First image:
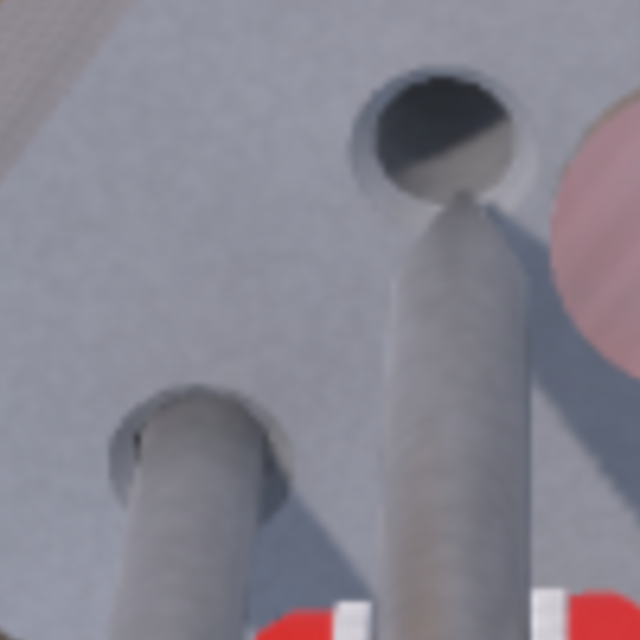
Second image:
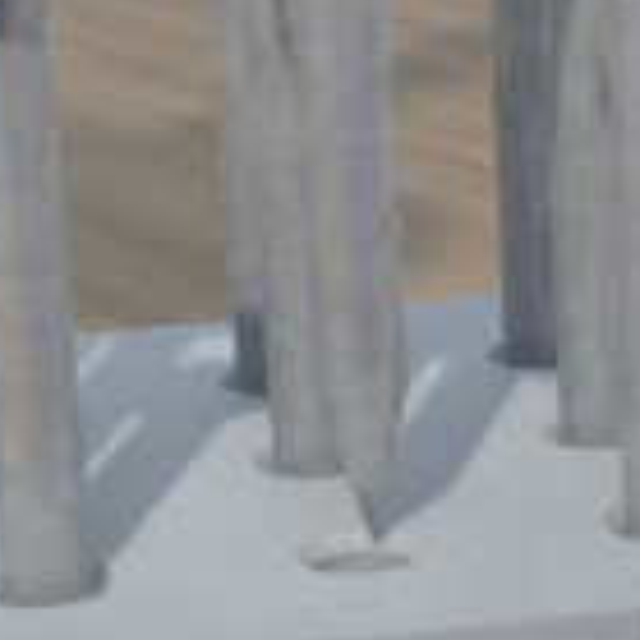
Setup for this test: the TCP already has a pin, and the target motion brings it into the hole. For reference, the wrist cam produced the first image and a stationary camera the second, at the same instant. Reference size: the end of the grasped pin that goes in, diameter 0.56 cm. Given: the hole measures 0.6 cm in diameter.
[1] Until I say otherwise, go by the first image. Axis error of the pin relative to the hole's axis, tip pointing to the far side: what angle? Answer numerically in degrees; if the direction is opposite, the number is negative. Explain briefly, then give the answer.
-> If it were straight, the pin would be seen about 28° from end-on
It's seen about 28° from end-on
Its tail end leans 28 - 28 = 0°
Answer: 0
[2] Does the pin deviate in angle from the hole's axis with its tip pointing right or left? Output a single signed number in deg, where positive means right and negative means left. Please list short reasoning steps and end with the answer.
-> Tip at [462, 196]
30 mm back along its center line: [452, 580]
If it were straight, that would be at [445, 579]
The difference has a component of 7.6 px right
At about 27.69 px/mm, that's 7.6 / 27.69 = 0.3 mm
Its tail end leans asin(0.3 / 30) = 1° that way, so its tip points left
Answer: -1
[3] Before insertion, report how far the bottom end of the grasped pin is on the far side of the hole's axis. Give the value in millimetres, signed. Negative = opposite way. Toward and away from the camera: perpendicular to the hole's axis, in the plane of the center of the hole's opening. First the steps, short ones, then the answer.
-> The first image: tip at [462, 196], hole at [444, 151]
The second image: tip at [370, 522], hole at [361, 551]
Let g be the gap along the axis, d the offset away from the first image's camera, and s the offset to the right in the first image
s ≈ 0.9 mm
In the first image it looks 1.9 mm out along the axis: 0.45 g + 0.89 d = 1.9
In the second image it looks 1.7 mm out along the axis: 0.94 g + 0.21 d + 0.25 s = 1.7
Solving: g = 1.2 mm, d = 1.5 mm
Answer: +1.5
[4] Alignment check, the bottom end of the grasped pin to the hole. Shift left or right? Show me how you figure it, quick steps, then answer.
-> Tip at [462, 196], hole at [444, 151]
Gap along the axis ≈ 1.2 mm
Pushed straight in, it lands at [463, 183]
Its miss has a component of 20.3 px right
Scale that way ≈ 23.73 px/mm
Offset = 20.3 / 23.73 = 0.9 mm
Answer: left
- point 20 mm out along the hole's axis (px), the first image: [431, 388]
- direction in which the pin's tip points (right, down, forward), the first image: [-0.05, -0.42, 0.90]
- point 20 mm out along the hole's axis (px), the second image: [342, 221]
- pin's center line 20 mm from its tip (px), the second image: [349, 193]
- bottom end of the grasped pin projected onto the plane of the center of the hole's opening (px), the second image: [371, 541]
